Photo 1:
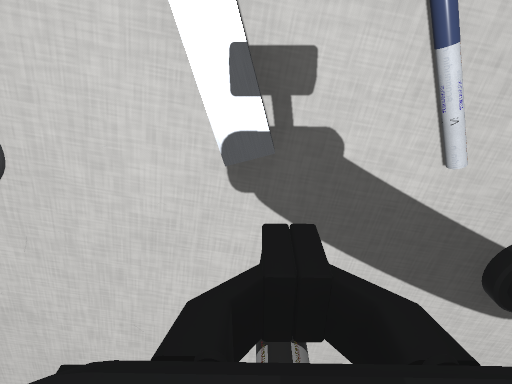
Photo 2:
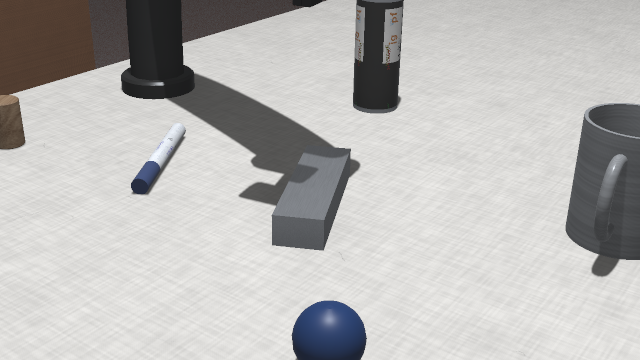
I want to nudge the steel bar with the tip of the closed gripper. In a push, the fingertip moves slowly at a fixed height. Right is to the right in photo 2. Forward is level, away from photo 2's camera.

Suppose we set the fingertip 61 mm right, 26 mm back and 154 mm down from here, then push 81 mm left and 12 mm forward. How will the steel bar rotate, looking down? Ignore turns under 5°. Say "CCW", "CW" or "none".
CCW
